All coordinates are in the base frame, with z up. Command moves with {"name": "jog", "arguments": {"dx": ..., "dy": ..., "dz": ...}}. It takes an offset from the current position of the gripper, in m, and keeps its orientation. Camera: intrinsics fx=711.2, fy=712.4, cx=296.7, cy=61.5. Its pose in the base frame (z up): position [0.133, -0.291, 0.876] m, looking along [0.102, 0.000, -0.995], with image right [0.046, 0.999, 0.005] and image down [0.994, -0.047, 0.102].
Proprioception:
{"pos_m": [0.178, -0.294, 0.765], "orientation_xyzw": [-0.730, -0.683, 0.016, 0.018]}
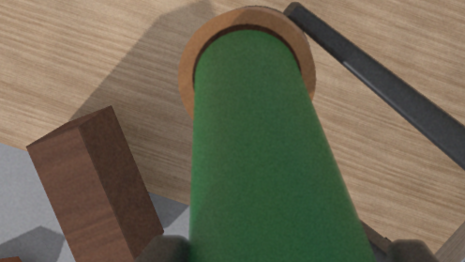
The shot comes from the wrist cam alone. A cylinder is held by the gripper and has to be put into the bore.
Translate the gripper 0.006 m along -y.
{"name": "jog", "arguments": {"dx": 0.000, "dy": -0.006, "dz": 0.000}}
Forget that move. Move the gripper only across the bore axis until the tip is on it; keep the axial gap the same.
{"name": "jog", "arguments": {"dx": 0.000, "dy": 0.000, "dz": 0.000}}
